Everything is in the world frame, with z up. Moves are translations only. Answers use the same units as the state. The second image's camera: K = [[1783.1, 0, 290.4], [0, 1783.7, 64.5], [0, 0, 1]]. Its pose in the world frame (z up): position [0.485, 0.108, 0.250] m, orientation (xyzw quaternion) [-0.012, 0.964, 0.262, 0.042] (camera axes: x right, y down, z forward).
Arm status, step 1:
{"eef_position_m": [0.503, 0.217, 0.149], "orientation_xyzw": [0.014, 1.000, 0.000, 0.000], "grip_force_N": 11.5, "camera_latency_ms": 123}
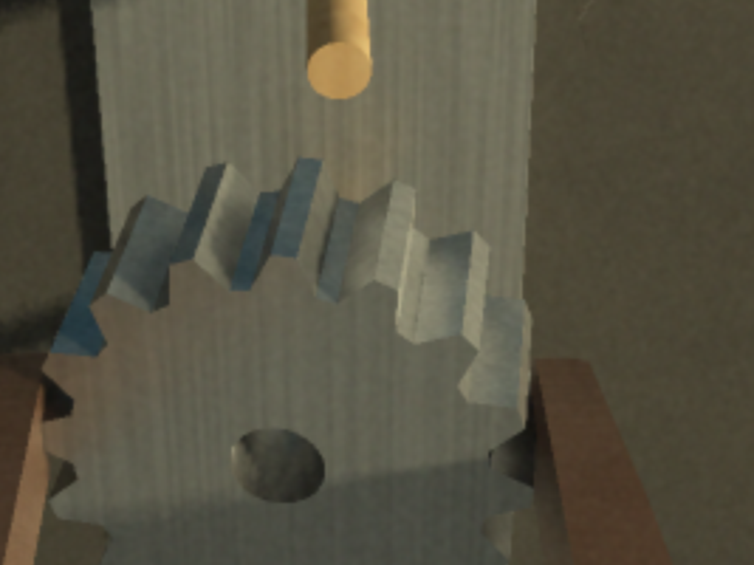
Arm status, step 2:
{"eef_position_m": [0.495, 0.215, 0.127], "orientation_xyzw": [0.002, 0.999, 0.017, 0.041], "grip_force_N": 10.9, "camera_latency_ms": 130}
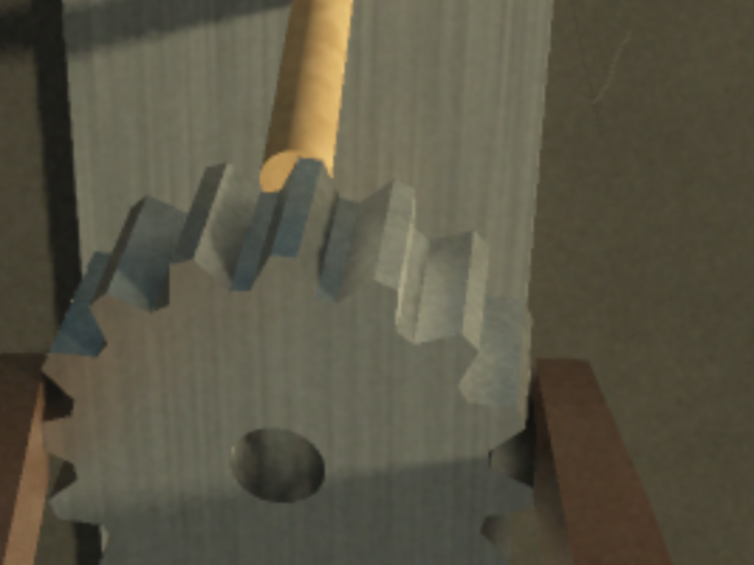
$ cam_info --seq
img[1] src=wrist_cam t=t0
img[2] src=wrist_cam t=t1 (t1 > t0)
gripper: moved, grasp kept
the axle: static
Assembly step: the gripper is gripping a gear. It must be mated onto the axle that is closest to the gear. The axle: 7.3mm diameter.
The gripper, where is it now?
[0.495, 0.215, 0.127]

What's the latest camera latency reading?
130 ms
